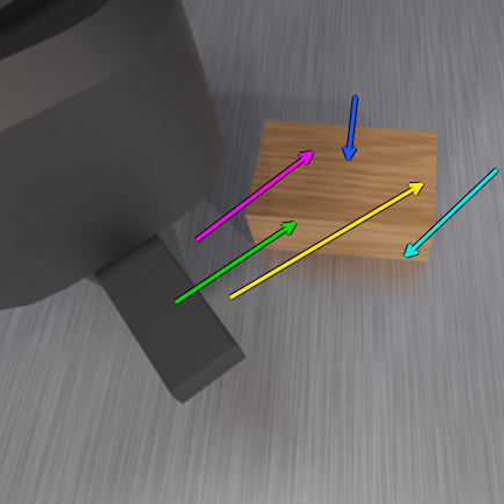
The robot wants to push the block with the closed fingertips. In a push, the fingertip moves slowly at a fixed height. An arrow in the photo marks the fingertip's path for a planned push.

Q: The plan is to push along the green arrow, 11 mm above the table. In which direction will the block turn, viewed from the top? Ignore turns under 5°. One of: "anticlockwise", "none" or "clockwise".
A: clockwise
